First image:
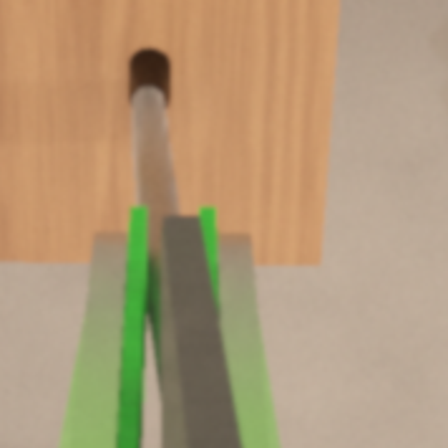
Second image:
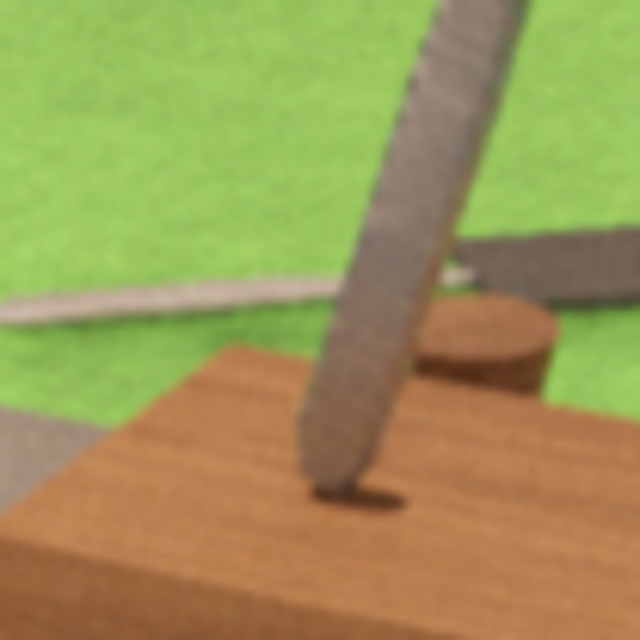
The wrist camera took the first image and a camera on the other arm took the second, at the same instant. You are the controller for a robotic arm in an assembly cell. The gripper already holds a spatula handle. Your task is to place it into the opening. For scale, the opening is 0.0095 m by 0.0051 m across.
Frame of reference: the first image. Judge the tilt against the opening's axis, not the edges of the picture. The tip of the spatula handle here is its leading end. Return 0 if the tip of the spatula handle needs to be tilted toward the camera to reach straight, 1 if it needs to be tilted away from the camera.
0
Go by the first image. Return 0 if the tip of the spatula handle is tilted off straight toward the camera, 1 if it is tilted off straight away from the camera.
1
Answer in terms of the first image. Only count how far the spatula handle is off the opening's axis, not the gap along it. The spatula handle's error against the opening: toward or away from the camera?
Away
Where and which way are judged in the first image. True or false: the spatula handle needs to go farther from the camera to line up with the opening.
False
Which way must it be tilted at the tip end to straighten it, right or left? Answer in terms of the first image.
right
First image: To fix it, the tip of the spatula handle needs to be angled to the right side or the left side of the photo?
It needs to be angled to the right side.
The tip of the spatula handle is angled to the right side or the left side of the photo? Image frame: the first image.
It is angled to the left side.
